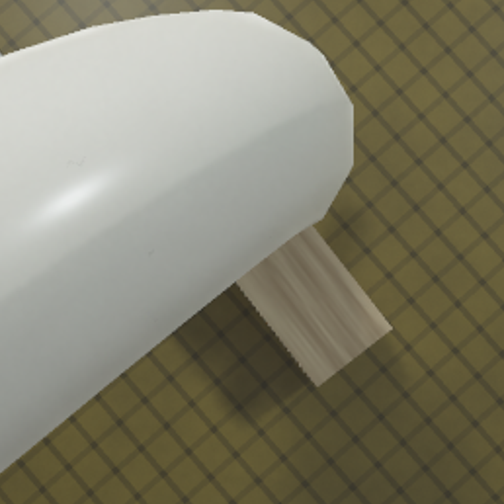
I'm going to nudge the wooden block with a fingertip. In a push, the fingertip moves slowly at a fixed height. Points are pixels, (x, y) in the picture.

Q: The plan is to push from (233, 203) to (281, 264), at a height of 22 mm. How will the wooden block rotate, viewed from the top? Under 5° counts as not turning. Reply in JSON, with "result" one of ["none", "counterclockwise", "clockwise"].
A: {"result": "none"}

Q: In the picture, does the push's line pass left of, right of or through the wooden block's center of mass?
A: Through it
